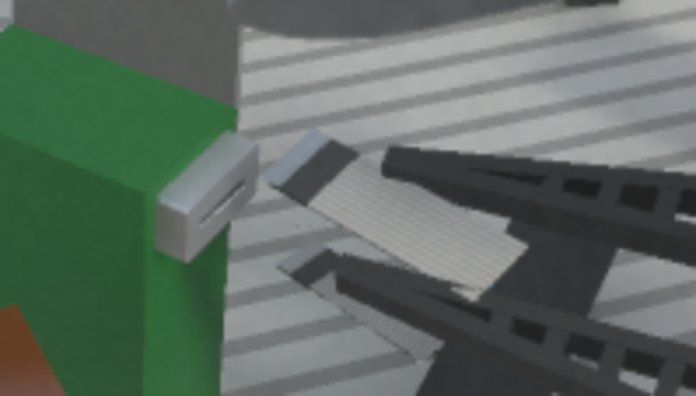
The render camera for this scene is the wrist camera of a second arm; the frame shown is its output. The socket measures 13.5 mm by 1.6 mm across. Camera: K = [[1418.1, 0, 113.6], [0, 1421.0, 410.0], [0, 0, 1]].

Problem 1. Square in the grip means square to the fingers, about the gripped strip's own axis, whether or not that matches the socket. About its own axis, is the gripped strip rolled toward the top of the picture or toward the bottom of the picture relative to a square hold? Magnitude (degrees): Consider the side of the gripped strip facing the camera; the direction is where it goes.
up, 10°

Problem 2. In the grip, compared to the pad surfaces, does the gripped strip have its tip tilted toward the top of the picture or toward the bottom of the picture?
up

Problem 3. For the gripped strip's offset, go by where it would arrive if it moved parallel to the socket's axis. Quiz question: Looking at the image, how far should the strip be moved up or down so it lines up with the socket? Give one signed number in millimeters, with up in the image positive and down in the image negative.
-11.0 mm

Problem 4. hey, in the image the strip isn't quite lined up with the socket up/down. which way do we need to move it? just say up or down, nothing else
down

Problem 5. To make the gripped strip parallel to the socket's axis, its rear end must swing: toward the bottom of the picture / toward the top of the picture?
up

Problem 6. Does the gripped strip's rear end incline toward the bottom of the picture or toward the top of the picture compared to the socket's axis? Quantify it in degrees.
down, 7°

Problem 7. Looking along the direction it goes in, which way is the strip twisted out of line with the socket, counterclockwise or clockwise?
It's twisted 14° counterclockwise out of line.

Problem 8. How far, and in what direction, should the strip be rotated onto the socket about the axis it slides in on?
14 degrees clockwise

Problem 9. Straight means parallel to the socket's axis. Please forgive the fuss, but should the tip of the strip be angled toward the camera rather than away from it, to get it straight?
Yes

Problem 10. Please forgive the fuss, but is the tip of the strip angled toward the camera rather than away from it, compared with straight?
No

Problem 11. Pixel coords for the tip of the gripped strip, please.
(286, 154)

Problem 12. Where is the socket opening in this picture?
(223, 202)

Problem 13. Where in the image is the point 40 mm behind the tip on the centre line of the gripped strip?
(488, 267)

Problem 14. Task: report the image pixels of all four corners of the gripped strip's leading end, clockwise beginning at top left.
(259, 176), (313, 127), (313, 132), (260, 180)

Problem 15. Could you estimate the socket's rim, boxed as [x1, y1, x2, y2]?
[201, 177, 244, 227]

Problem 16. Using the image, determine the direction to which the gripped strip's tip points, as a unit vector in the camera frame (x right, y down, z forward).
[-0.69, -0.51, 0.51]

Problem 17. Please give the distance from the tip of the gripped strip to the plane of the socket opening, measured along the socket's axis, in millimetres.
7.1 mm

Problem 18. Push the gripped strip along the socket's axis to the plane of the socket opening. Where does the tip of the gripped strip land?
(249, 139)

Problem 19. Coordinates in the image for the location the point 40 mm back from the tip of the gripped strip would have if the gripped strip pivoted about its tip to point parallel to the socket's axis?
(516, 242)
